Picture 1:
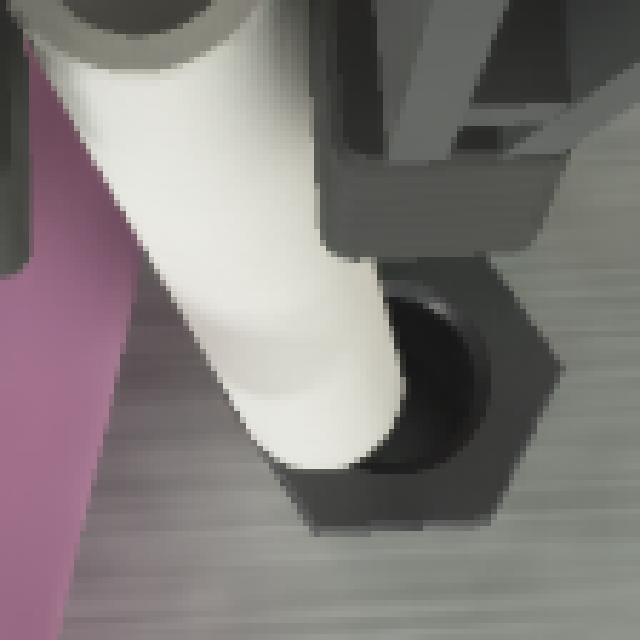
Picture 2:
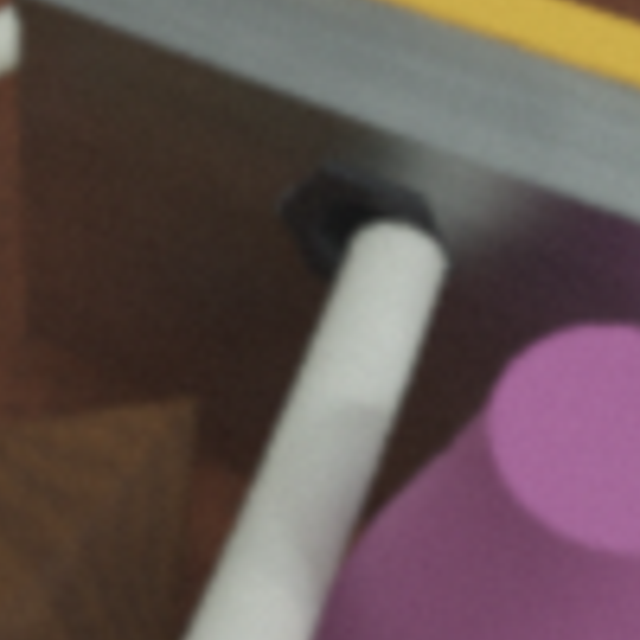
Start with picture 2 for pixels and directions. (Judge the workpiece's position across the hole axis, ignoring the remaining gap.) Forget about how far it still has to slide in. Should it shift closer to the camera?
No
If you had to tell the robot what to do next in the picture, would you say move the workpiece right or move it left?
I'd say move it left.
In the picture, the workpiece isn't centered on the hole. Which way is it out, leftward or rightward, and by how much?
Rightward, 5.9 mm
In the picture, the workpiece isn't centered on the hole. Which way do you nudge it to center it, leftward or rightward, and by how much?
Leftward, 5.9 mm
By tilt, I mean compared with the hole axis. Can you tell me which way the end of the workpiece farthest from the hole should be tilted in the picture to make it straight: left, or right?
Left
